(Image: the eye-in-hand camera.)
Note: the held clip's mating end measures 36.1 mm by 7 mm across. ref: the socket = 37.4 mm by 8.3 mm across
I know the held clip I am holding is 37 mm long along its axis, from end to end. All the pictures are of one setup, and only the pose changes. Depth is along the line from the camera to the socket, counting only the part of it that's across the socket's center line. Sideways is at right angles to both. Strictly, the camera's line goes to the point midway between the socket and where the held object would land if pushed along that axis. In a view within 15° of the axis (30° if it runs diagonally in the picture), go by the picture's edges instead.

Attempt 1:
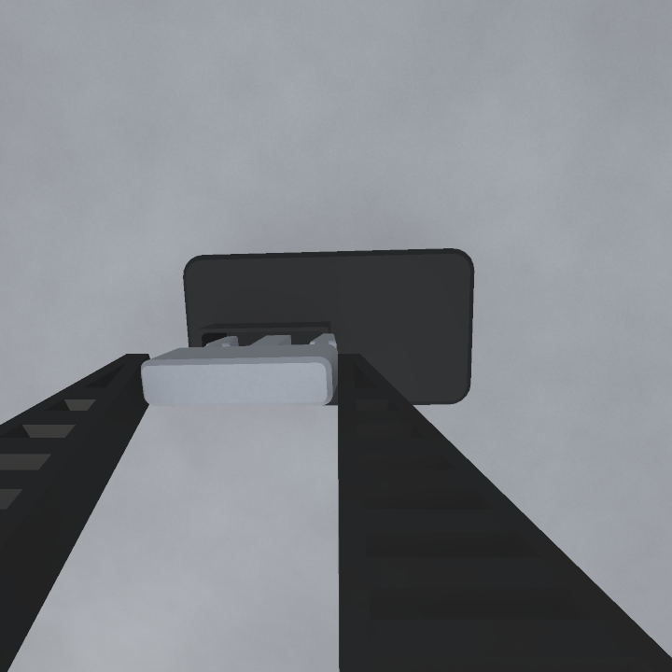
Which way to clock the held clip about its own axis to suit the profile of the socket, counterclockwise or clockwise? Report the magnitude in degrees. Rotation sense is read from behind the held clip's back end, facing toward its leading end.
Clockwise, 1 degree
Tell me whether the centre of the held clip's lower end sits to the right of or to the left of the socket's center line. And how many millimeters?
Right, 6 mm
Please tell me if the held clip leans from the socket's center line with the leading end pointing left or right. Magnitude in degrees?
Right, 4 degrees
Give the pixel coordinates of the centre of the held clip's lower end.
(279, 346)

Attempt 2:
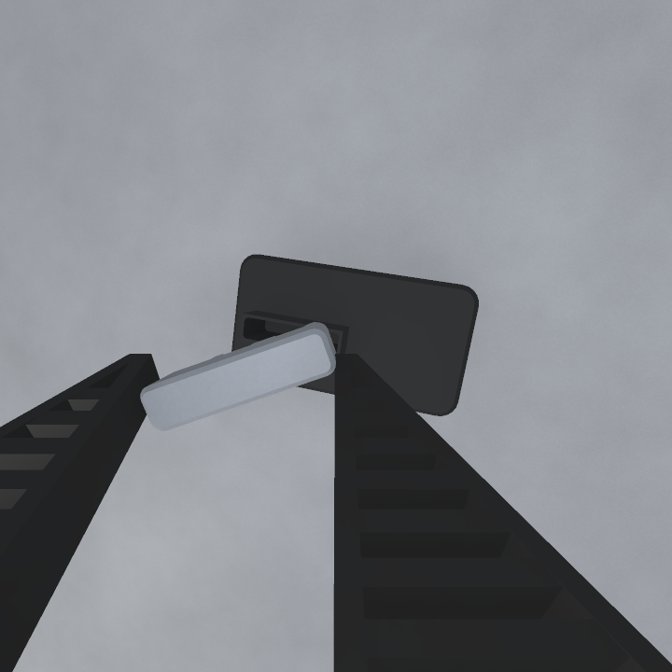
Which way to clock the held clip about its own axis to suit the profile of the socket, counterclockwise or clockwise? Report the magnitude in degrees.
Clockwise, 28 degrees
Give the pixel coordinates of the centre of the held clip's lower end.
(268, 350)

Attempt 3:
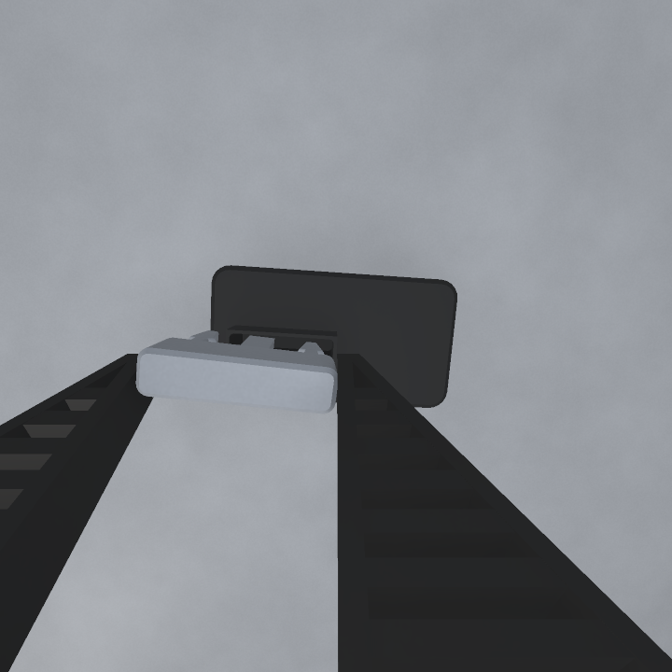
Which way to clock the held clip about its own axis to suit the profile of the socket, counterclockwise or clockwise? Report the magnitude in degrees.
Counterclockwise, 4 degrees
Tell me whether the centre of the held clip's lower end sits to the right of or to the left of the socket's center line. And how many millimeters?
Left, 3 mm
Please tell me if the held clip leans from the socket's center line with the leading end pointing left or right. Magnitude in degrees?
Left, 2 degrees
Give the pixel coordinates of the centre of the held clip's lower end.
(261, 348)

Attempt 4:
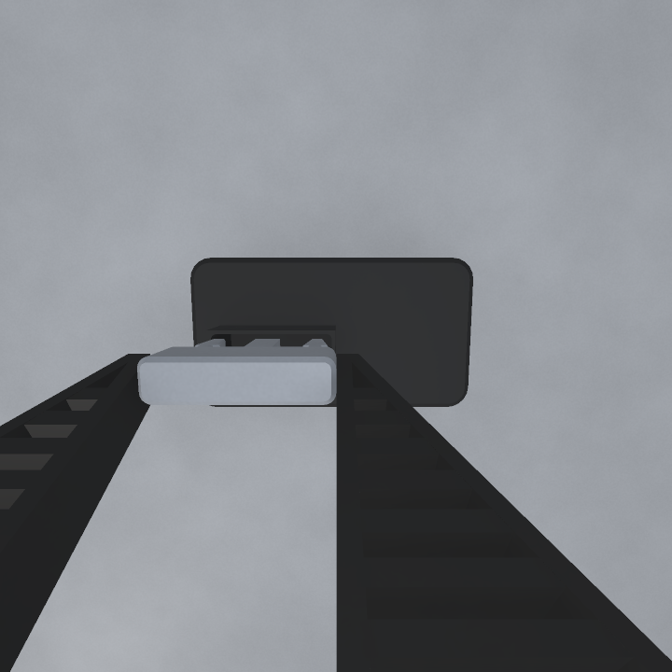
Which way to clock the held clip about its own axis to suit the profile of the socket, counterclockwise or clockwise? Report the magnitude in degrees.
0 degrees
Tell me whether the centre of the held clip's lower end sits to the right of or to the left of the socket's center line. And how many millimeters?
0 mm
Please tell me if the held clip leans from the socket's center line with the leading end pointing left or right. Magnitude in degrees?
0 degrees
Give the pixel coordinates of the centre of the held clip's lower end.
(268, 350)

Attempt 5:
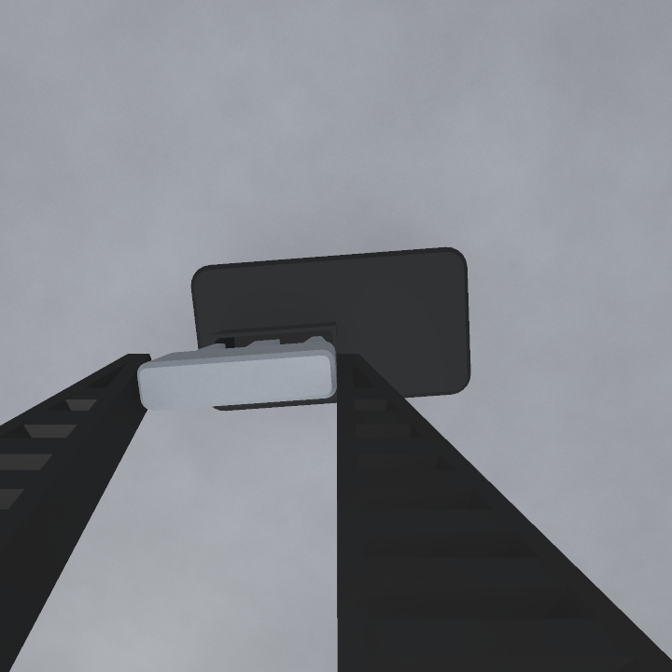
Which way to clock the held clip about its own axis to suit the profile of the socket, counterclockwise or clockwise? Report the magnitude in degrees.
0 degrees
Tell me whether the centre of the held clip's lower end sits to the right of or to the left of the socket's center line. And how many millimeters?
0 mm
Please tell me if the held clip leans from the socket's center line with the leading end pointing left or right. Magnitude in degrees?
0 degrees
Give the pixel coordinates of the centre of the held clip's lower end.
(268, 351)

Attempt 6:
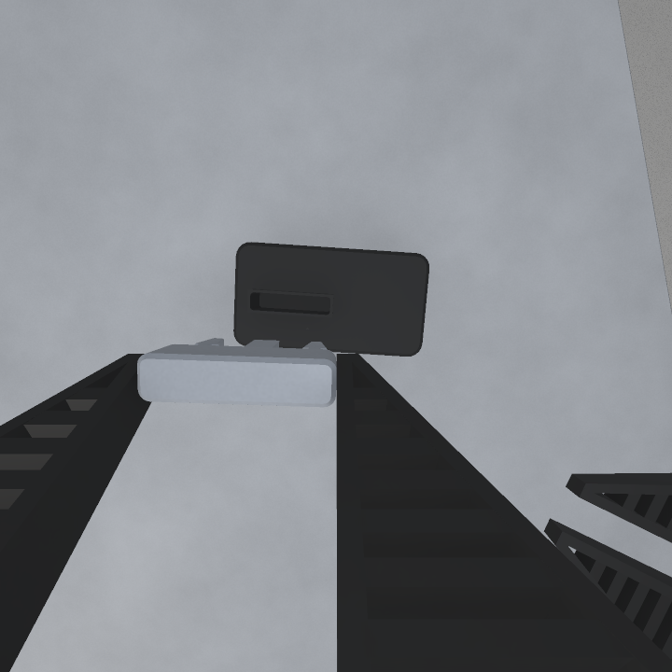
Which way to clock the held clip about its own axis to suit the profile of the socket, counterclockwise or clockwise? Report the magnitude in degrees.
Clockwise, 2 degrees
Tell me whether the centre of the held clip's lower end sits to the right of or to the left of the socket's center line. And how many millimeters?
Right, 1 mm
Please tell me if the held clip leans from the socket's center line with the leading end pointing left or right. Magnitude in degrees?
0 degrees
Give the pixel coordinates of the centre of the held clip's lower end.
(267, 351)

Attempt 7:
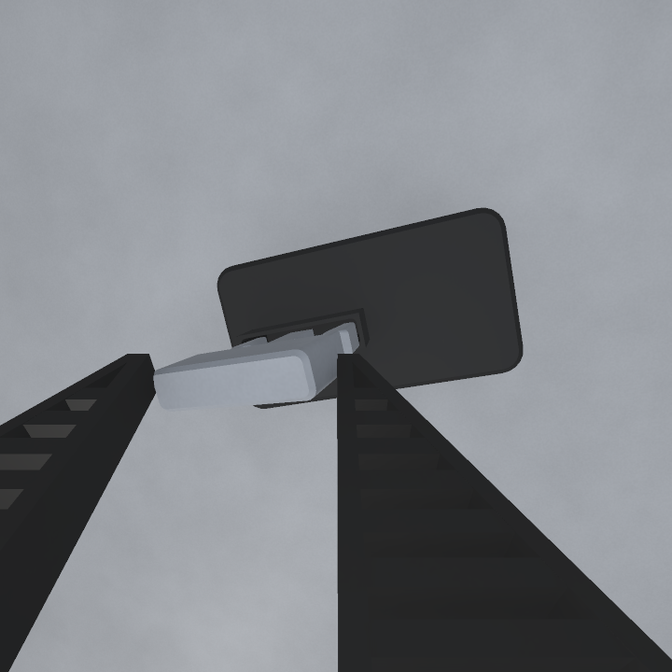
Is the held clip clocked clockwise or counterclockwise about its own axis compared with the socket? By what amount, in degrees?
0 degrees
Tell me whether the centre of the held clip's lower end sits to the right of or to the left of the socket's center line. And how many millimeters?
Right, 4 mm
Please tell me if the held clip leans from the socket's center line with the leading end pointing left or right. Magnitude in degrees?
Right, 12 degrees
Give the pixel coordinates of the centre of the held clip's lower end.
(305, 342)

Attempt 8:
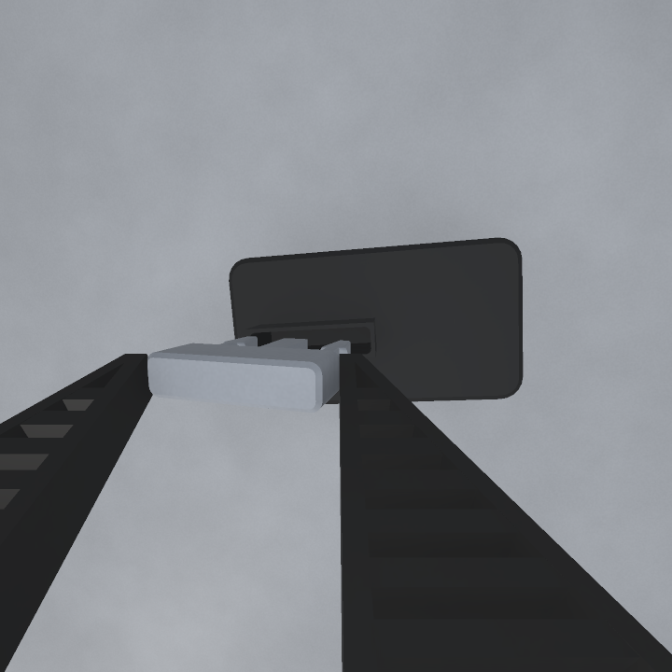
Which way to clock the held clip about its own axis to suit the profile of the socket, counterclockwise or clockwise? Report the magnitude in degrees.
Counterclockwise, 4 degrees
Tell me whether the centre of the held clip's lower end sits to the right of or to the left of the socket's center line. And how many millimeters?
Left, 3 mm
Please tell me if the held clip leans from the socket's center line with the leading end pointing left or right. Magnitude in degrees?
Right, 10 degrees
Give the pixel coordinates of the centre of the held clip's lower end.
(296, 350)
